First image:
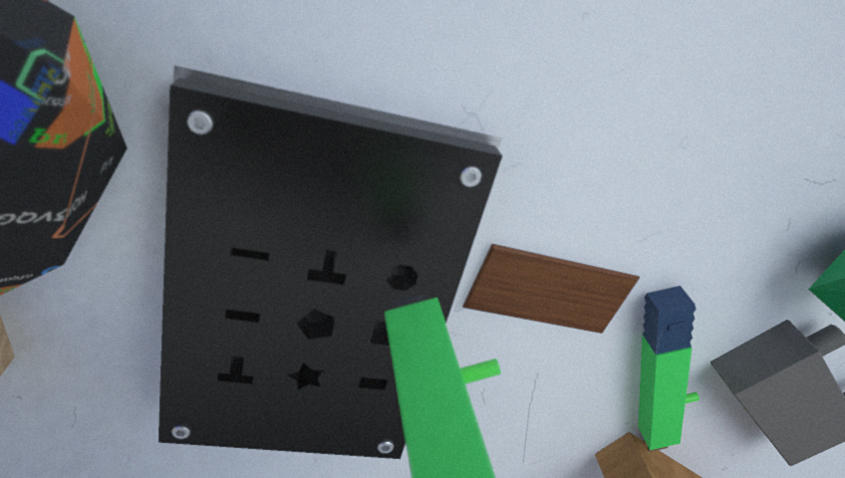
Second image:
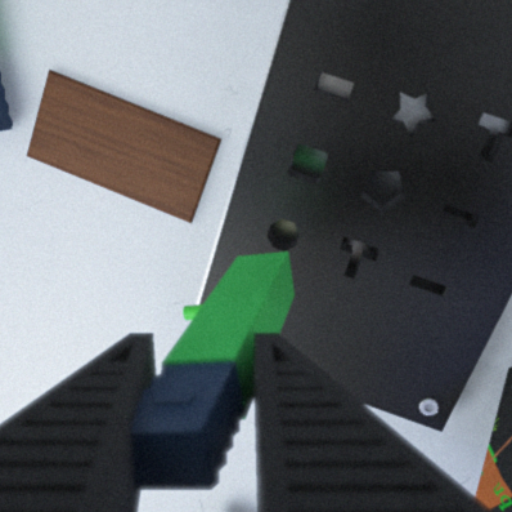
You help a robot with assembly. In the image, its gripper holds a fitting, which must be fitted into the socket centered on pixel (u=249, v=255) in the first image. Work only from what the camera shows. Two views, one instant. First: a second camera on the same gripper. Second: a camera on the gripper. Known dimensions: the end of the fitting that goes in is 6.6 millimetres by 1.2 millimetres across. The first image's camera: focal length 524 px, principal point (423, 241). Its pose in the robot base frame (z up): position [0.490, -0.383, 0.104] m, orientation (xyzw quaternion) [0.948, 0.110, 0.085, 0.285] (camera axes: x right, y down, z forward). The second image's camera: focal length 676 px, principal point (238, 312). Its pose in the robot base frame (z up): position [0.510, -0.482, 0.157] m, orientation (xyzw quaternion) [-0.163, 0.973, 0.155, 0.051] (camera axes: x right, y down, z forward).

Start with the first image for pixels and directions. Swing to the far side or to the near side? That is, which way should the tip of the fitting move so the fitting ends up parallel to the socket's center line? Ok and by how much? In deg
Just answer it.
Near side, 1.2°
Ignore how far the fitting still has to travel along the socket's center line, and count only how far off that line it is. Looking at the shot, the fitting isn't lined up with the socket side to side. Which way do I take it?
Left
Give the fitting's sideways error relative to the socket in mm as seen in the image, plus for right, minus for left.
+33.2 mm
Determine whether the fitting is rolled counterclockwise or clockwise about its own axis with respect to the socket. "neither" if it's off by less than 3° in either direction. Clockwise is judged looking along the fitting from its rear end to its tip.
Counterclockwise
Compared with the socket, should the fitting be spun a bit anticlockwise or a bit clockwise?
clockwise
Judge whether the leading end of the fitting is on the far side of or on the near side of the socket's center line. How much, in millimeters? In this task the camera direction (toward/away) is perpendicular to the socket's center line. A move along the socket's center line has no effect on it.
Far side, 1.0 mm
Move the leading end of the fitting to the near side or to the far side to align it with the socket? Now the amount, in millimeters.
Near side, 1.0 mm
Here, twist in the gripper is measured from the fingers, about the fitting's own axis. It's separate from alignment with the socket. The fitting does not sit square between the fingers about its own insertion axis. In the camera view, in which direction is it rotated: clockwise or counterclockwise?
Counterclockwise
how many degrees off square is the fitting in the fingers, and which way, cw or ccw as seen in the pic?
9.4° ccw
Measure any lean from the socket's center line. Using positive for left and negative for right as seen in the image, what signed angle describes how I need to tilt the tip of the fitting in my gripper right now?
-2.1°
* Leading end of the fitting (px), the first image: (410, 299)
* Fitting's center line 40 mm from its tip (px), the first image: (450, 464)
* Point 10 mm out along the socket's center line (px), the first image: (241, 281)
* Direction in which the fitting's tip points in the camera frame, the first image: [-0.16, -0.47, 0.87]
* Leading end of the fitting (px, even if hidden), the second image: (272, 263)
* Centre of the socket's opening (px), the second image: (428, 285)
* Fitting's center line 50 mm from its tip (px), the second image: (210, 377)
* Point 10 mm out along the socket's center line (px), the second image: (432, 302)
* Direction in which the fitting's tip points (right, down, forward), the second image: [0.22, -0.38, 0.90]
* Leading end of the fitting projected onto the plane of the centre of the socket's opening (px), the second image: (280, 246)
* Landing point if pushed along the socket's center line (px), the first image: (404, 267)
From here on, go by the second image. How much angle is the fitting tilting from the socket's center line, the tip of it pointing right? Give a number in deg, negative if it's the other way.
+2.2
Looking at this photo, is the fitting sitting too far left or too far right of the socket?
It's sitting too far left.
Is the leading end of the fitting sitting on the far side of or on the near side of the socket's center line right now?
Near side
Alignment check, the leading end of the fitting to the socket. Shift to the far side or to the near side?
Far side
